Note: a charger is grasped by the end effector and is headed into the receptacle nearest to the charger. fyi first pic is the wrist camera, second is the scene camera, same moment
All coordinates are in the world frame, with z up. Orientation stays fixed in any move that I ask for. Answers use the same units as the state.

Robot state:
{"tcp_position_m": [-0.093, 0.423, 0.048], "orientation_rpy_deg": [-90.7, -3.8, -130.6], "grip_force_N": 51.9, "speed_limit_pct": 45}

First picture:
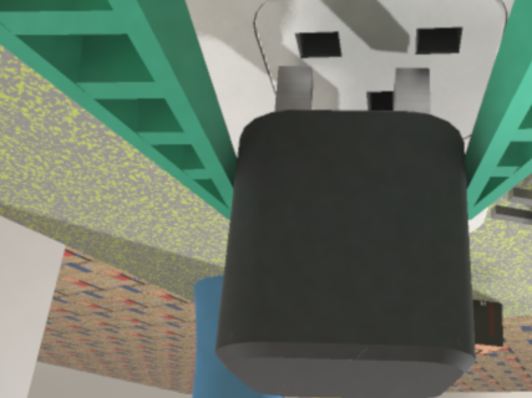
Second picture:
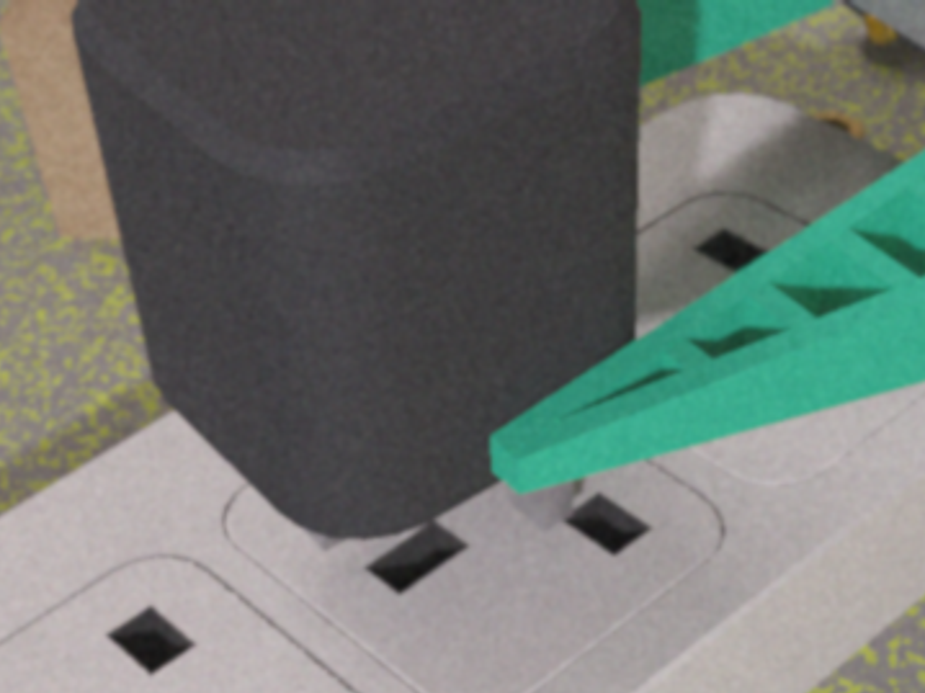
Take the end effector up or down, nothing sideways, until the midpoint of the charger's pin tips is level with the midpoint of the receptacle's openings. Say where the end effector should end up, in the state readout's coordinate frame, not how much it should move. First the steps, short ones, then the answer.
Now at [-0.093, 0.423, 0.048]
Move by [0.000, 0.000, -0.003]
x: -0.093 + 0.000 = -0.093
y: 0.423 + 0.000 = 0.423
z: 0.048 - 0.003 = 0.045
So: [-0.093, 0.423, 0.045]
